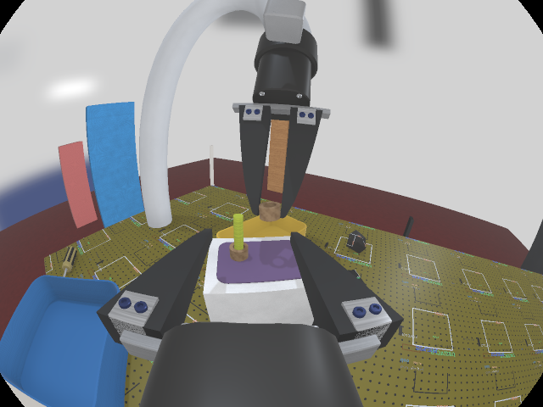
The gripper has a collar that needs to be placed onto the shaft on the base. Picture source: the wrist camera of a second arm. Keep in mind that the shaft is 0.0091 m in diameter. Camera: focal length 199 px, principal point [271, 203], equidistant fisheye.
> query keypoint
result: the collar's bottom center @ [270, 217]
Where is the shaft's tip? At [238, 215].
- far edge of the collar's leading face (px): [269, 213]
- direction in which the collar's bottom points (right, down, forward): [0.06, 0.94, 0.33]
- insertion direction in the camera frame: [-0.06, 0.92, 0.39]
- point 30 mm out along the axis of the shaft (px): [238, 183]
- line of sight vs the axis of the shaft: 63 deg
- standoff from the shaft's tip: 1.6 mm
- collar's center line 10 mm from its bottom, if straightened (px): [270, 207]
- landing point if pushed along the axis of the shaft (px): [270, 219]
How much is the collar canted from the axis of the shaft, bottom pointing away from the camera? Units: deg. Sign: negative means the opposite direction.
-4
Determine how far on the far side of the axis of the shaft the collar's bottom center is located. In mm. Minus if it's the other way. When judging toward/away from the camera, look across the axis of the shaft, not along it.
-4.7
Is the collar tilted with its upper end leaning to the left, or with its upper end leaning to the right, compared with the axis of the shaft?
left
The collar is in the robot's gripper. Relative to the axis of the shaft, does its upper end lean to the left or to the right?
left
